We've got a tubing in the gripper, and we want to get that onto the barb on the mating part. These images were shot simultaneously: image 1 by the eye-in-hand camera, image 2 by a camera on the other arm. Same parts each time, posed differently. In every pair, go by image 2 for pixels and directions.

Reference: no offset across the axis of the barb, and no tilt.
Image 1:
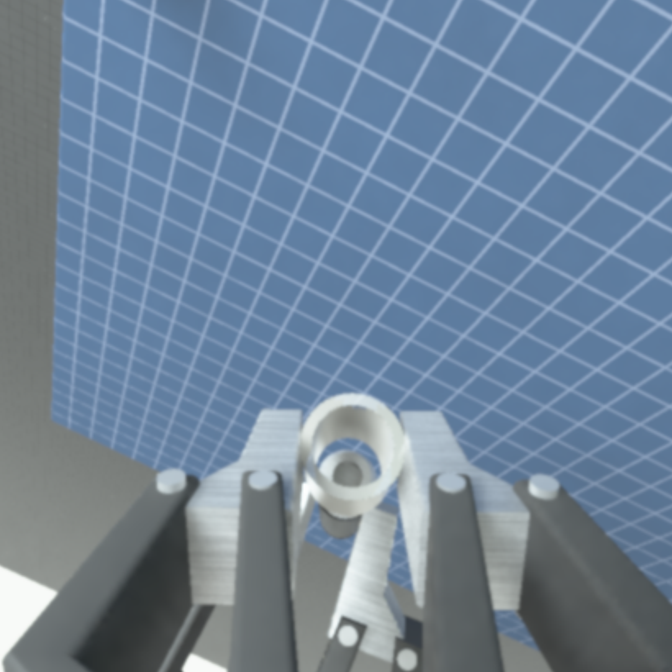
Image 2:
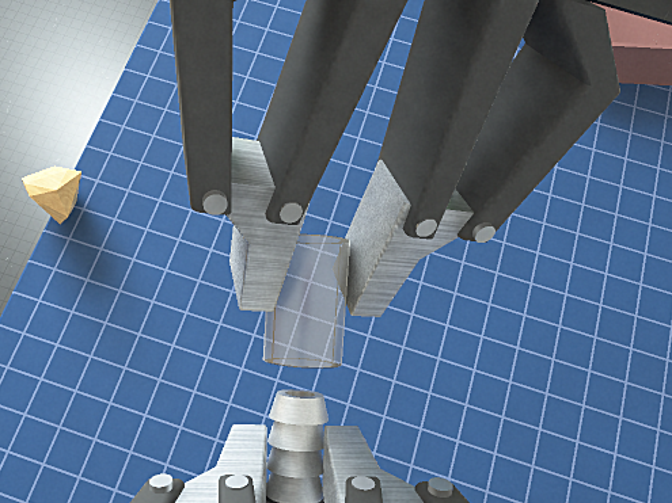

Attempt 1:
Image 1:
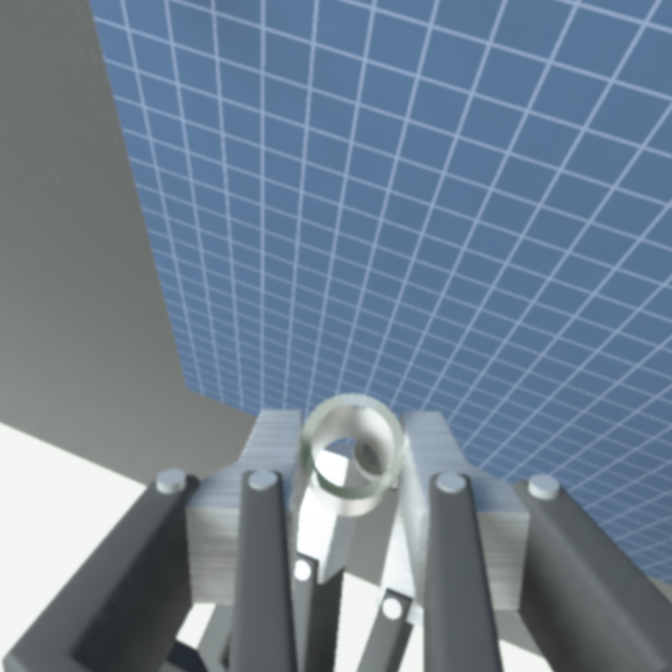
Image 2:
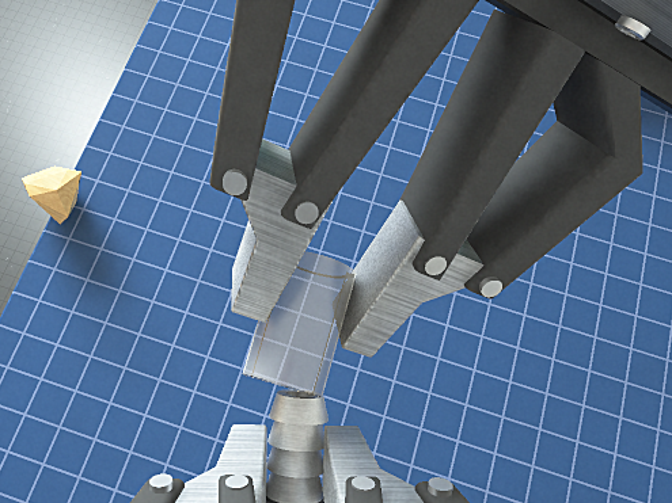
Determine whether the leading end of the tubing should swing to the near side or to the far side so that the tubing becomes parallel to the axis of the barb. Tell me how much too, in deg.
far side, 10°
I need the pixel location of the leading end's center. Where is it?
(281, 386)
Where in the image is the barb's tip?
(300, 393)
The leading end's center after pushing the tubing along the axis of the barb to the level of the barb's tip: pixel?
(281, 397)
